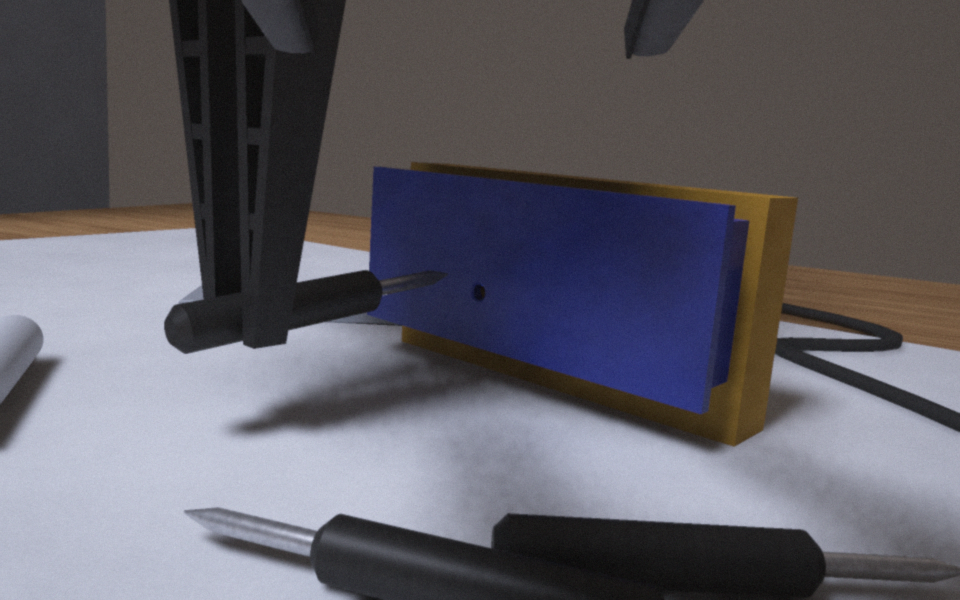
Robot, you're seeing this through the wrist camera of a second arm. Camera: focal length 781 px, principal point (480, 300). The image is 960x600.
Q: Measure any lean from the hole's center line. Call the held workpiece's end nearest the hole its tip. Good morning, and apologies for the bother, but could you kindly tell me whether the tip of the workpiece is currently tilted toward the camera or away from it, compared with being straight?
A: Toward
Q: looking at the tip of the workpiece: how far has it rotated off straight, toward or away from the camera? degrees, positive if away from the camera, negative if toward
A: -4°
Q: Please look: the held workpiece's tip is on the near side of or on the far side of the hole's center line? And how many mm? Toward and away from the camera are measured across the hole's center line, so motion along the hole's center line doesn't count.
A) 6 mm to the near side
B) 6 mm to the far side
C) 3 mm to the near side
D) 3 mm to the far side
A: D
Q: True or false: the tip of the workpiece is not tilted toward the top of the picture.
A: False
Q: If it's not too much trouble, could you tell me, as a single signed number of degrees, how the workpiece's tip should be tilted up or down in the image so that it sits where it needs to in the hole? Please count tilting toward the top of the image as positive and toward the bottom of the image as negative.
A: -4°
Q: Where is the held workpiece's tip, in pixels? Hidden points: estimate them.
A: (447, 274)
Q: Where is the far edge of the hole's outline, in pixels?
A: (472, 293)
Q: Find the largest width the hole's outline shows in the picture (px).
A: 16 px
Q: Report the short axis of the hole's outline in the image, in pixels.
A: 12 px
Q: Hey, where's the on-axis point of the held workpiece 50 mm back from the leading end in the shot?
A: (267, 311)
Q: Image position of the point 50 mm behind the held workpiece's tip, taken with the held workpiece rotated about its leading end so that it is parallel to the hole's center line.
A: (273, 292)
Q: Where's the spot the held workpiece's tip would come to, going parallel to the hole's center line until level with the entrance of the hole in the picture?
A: (468, 271)
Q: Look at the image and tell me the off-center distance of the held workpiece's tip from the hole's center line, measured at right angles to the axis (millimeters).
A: 6 mm
